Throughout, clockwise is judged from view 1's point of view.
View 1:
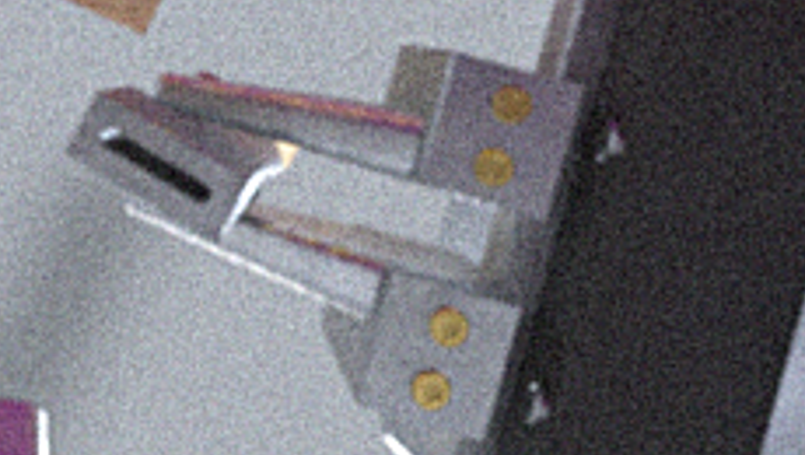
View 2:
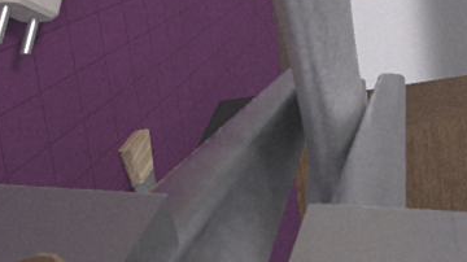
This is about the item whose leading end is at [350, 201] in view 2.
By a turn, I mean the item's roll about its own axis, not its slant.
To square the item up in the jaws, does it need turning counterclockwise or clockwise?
Counterclockwise
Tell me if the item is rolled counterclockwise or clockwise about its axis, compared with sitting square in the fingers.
Clockwise
